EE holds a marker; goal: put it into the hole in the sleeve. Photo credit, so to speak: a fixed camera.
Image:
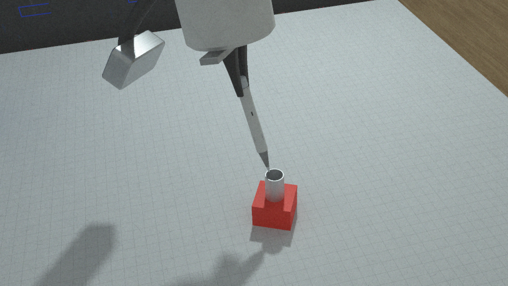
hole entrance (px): (274, 174)
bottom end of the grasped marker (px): (269, 171)
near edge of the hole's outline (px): (274, 180)
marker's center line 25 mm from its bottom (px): (262, 150)
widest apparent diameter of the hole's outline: 17 px
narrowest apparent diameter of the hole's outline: 11 px
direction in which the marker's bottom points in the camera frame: [0.28, 0.88, 0.37]
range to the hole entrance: 55.6 cm
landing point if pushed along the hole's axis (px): (269, 174)

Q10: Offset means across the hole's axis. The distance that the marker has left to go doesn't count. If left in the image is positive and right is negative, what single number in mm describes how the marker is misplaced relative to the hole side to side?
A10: +5.2 mm

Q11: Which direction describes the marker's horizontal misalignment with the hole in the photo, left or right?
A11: Left

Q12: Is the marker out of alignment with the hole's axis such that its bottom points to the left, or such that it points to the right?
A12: right

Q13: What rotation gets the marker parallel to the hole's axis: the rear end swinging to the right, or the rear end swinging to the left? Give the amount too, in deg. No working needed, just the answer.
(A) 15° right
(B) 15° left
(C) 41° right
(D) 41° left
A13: A

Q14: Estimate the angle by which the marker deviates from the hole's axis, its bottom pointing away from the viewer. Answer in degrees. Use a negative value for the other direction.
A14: -15
